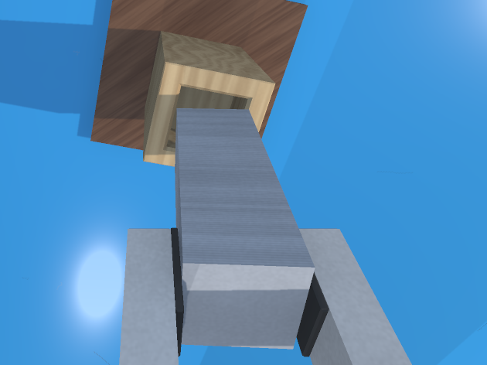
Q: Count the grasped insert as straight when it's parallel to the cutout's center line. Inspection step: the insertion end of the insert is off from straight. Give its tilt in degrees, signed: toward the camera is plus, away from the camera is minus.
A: 3°

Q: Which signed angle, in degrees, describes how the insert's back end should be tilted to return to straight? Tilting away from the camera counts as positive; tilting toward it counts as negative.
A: -3°

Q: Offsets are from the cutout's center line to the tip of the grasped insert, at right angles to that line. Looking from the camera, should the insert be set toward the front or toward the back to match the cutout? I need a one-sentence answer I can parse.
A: It should be set toward the front.

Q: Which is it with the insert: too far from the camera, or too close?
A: Too far from the camera, 0.8 mm.

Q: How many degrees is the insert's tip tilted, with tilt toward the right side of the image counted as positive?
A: 4°

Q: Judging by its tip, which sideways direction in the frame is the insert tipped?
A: Right

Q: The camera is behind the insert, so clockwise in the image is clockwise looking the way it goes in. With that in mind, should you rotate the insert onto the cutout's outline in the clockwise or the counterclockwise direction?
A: Rotate it in the clockwise direction.

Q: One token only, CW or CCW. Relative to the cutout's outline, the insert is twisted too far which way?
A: CCW
